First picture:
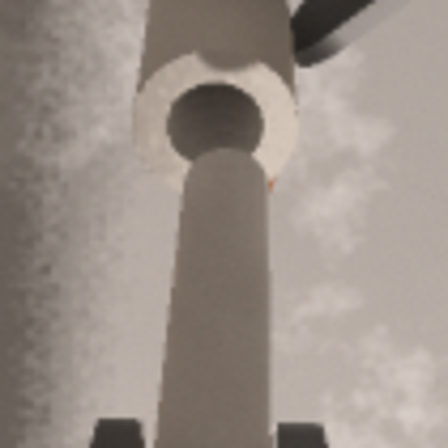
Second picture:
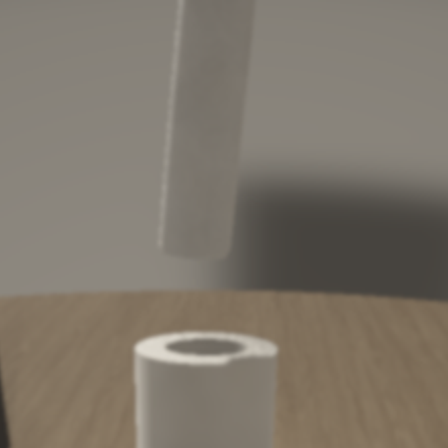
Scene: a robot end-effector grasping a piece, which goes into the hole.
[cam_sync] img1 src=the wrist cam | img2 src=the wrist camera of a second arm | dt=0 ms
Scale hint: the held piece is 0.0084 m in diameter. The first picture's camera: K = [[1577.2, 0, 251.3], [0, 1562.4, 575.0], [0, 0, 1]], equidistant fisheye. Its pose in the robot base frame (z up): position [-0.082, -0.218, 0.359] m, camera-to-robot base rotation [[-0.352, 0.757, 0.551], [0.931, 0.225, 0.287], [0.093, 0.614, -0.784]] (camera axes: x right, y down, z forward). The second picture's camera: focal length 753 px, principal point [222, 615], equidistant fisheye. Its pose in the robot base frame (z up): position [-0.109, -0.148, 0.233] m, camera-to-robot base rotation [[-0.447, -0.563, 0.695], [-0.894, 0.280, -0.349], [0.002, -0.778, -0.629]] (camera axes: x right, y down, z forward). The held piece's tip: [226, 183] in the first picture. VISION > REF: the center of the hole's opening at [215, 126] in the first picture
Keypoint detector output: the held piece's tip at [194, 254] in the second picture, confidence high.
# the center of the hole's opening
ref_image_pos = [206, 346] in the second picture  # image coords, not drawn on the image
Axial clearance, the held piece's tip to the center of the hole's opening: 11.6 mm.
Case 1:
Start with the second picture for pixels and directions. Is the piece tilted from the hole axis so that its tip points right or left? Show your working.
Tip at [194, 254]
20 mm back along its center line: [208, 90]
If it were straight, that would be at [196, 90]
The difference has a component of 12.6 px right
At about 8.89 px/mm, that's 12.6 / 8.89 = 1.4 mm
Its rear end leans asin(1.4 / 20) = 4° that way, so its tip points left
Answer: left
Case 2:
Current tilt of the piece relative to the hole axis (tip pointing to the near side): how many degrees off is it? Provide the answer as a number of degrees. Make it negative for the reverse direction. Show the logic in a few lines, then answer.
Tip at [194, 254]
20 mm back along its center line: [208, 90]
If it were straight, that would be at [196, 90]
The difference has a component of 1.0 px to the near side
At about 0.96 px/mm, that's 1.0 / 0.96 = 1.0 mm
Its rear end leans asin(1.0 / 20) = 3° that way, so its tip points to the far side
Answer: -3
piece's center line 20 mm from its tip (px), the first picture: [222, 267]
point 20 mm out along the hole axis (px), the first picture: [212, 213]
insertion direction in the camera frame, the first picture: [-0.01, -0.66, 0.75]
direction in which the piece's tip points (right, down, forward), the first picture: [0.00, -0.59, 0.81]
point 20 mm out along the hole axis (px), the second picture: [208, 185]
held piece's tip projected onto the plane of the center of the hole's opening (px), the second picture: [193, 346]
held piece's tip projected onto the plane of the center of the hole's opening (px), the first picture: [226, 134]
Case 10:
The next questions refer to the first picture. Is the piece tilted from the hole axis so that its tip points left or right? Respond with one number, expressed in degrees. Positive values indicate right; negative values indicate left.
1
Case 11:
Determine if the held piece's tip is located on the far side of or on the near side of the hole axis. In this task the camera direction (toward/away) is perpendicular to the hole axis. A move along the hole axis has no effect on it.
far side
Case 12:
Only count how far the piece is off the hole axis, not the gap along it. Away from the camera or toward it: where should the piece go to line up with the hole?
Toward it
